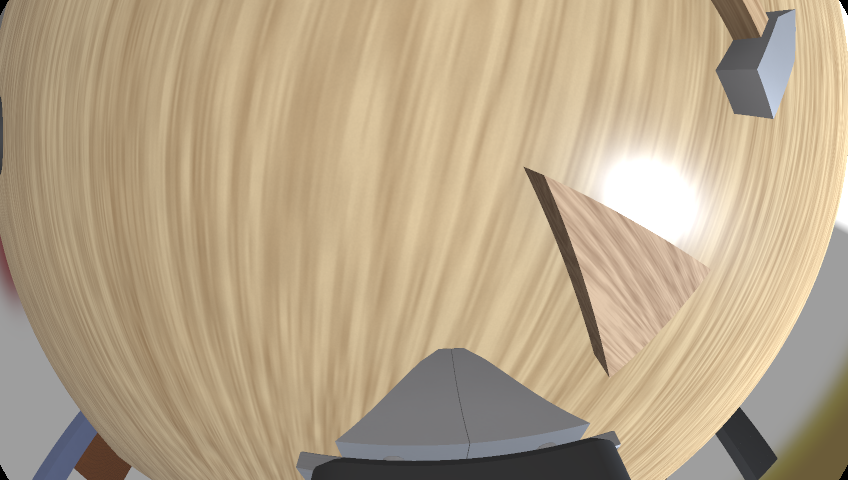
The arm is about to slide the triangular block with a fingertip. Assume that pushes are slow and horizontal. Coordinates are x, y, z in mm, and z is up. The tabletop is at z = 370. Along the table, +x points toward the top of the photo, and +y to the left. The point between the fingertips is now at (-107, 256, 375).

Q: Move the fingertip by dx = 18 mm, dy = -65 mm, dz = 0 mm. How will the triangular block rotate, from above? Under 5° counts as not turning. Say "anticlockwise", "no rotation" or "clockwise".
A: anticlockwise

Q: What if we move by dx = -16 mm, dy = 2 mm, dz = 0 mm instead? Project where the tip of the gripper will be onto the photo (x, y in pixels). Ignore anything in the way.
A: (444, 379)
